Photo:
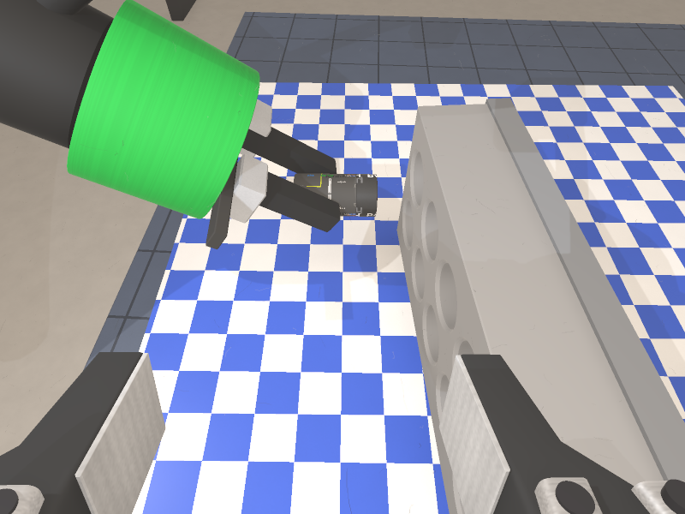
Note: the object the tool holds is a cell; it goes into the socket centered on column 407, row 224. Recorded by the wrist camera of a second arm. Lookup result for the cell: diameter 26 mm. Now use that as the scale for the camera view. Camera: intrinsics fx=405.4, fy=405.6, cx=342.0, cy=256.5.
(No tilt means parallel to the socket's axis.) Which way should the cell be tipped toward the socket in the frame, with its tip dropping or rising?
rising
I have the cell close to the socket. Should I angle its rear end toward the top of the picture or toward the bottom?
Bottom
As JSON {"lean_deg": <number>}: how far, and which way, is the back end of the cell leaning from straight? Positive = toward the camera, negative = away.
{"lean_deg": -3}
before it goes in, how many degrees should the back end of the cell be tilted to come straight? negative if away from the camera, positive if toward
+3°
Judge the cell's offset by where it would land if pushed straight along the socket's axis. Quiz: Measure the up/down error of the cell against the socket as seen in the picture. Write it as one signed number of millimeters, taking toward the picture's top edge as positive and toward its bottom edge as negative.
+18.0 mm
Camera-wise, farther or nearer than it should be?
Farther
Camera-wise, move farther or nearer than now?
Nearer
